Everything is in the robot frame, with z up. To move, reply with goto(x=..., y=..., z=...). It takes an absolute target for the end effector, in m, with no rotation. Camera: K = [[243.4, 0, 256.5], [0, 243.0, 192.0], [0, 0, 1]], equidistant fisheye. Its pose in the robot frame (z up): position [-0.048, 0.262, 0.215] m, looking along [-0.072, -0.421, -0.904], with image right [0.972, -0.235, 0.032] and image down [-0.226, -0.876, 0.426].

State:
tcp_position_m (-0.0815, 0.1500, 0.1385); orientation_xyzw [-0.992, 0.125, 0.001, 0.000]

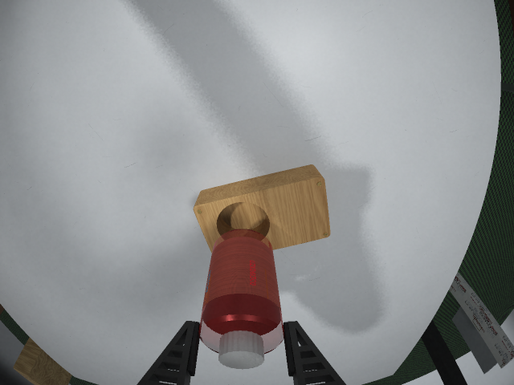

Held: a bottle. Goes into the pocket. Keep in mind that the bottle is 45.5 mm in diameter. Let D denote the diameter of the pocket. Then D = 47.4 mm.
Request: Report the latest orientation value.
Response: [-0.992, 0.125, 0.001, 0.000]
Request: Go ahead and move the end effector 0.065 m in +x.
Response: goto(x=-0.0165, y=0.1500, z=0.1385)
